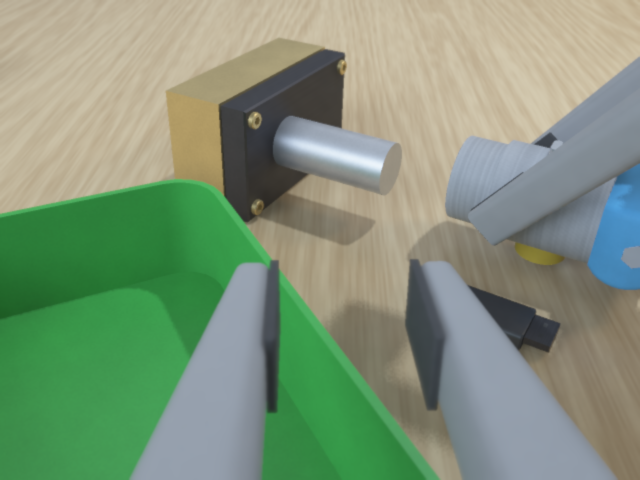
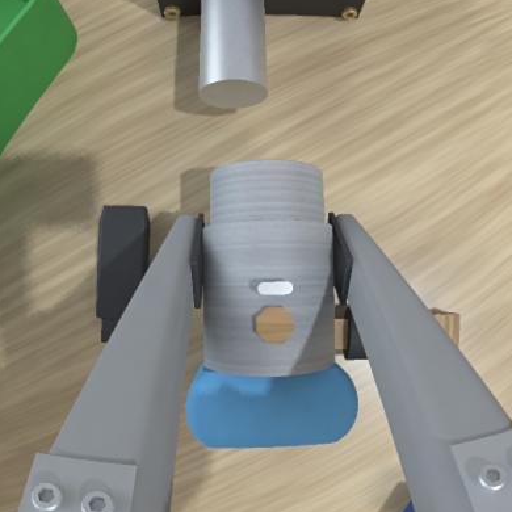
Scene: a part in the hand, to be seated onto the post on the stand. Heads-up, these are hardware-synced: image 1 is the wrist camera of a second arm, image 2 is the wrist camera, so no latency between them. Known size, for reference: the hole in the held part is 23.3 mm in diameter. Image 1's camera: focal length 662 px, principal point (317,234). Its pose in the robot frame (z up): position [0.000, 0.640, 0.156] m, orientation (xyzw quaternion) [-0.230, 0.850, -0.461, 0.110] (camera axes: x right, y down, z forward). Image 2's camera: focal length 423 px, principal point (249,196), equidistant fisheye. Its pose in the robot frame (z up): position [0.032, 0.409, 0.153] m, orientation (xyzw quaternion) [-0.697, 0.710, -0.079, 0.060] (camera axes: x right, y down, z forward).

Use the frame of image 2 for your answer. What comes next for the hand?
Move the part 9.9 mm left. Then guide it straight on.
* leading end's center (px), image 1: (460,176)
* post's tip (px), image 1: (390,169)
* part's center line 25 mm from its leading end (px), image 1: (520,192)
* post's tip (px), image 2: (233,95)
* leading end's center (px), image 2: (266,175)
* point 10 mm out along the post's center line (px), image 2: (233,123)
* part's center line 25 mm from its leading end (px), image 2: (268,256)
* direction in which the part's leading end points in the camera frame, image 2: [-0.01, -0.98, 0.20]
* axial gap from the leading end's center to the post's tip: 27.0 mm
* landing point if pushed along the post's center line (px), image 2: (263,94)
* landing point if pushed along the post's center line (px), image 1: (400,160)
